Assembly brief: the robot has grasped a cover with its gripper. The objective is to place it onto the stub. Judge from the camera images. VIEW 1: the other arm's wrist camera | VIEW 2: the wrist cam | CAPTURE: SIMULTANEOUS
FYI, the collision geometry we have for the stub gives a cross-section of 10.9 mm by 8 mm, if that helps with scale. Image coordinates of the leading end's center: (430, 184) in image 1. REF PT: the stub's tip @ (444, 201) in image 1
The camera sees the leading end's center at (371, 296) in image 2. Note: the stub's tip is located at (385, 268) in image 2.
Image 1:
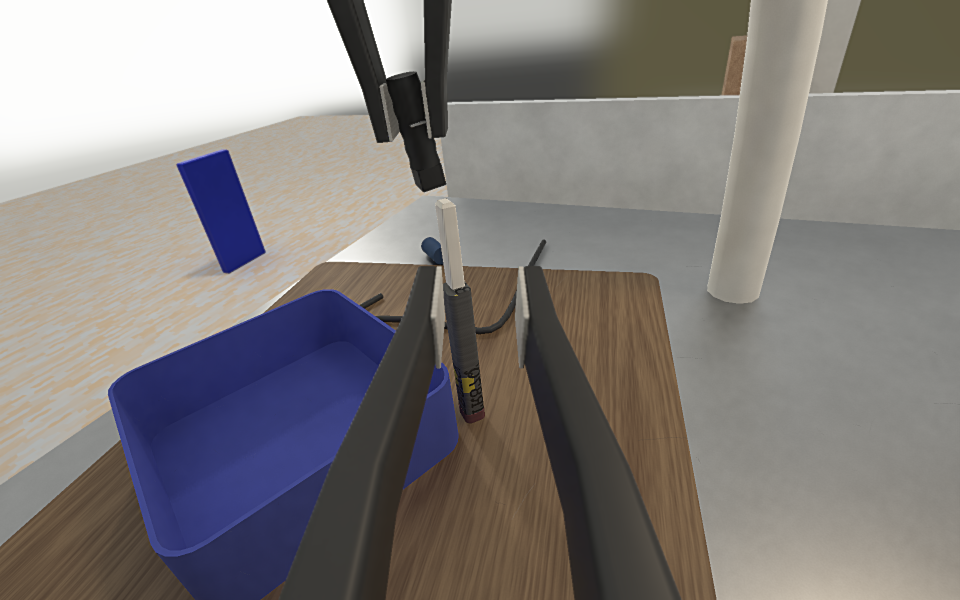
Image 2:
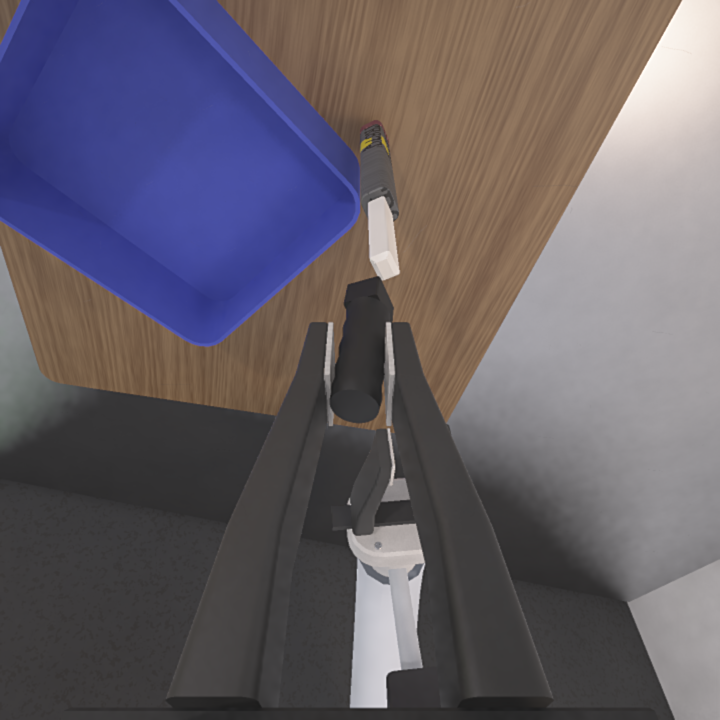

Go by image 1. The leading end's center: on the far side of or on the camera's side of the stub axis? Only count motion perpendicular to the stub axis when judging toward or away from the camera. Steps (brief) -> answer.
Image 1: leading end at (430, 184), stub at (444, 201)
Image 2: leading end at (371, 296), stub at (385, 268)
Let g be the gap along the axis, d the offset away from image 1's camera, and s the offset to the right in image 1
s ≈ -5.8 mm
In image 1 it looks 8.7 mm out along the axis: 0.95 g + 0.33 d = 8.7
In image 2 it looks 9.1 mm out along the axis: 0.52 g - 0.85 d - 0.02 s = 9.1
Solving: g = 10.6 mm, d = -4.1 mm
Final answer: Camera's side

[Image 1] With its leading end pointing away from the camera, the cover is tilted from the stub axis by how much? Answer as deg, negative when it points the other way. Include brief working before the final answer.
If it were straight, the cover would be seen about 73° from end-on
It's seen about 71° from end-on
Its back end leans 73 - 71 = 2° towards the camera, so its leading end points away from the camera
Final answer: 2

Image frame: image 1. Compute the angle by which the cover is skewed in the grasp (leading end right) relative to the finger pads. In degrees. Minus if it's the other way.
6

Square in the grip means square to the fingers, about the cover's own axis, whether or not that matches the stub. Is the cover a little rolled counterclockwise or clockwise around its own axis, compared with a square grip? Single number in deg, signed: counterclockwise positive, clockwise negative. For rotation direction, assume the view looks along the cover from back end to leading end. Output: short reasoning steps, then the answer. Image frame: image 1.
Across its leading end, its midline runs from (419, 188) to (442, 180)
Square in the fingers, that would run from (418, 187) to (442, 182)
So it's rolled about 23° counterclockwise
Final answer: 23

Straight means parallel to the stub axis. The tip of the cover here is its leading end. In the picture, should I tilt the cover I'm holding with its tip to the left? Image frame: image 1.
Yes

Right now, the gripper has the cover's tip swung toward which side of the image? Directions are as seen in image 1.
Right

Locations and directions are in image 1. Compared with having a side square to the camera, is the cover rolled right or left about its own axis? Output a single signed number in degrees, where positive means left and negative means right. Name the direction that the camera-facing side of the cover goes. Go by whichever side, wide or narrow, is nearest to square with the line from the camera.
-12

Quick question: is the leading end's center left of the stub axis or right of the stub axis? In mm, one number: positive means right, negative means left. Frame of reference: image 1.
-5.8

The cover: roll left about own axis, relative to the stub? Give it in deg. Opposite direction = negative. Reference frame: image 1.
2
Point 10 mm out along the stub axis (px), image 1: (442, 182)
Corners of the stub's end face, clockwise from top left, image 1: (436, 199), (446, 197), (452, 202), (442, 204)
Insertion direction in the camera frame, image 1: [0.08, 0.85, 0.53]
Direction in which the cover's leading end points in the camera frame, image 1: [0.19, 0.80, 0.56]
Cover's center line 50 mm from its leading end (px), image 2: (354, 406)
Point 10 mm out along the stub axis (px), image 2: (386, 283)
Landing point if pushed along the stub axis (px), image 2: (370, 280)
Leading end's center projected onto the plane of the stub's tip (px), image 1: (433, 205)

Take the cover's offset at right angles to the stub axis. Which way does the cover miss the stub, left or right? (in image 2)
left

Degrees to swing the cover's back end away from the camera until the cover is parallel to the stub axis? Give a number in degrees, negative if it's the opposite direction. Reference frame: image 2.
-3

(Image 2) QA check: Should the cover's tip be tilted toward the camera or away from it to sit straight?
The tip should be tilted 3° away from the camera.
